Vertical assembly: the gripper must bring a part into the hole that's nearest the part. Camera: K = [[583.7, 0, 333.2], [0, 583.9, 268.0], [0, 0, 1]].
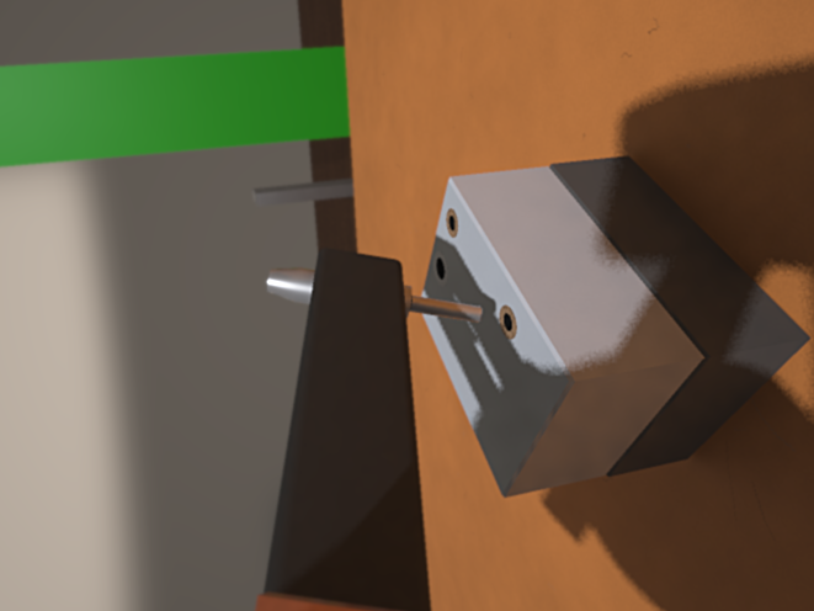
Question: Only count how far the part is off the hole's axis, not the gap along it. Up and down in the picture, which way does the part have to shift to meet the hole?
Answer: Down
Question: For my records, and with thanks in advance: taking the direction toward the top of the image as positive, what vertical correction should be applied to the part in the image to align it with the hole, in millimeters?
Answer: -2.8 mm
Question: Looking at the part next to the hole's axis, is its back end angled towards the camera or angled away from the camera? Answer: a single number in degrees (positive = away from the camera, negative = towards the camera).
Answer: 7
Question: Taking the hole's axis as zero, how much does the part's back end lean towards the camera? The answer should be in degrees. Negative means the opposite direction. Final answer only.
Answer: -7
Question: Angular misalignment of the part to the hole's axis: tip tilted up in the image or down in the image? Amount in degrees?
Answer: down, 18°
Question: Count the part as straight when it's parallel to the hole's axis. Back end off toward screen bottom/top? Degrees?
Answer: Toward screen top, 18°
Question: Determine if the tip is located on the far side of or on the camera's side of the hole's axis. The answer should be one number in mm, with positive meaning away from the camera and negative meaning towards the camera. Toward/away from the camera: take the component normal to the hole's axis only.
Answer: -1.8
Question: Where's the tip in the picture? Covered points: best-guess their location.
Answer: (481, 314)
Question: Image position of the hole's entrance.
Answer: (507, 322)
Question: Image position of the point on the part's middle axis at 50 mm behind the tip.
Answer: (276, 281)
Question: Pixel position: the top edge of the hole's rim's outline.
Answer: (506, 313)
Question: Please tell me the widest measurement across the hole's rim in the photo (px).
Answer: 19 px
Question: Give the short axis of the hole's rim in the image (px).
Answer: 9 px
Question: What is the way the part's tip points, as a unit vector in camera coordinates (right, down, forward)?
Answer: [0.99, 0.16, 0.04]
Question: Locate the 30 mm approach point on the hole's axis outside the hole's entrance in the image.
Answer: (392, 340)
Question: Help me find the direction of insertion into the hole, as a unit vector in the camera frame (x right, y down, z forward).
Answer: [0.97, -0.13, 0.19]
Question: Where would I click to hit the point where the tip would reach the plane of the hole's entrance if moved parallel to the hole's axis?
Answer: (509, 310)
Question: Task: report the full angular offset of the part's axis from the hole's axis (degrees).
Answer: 19°
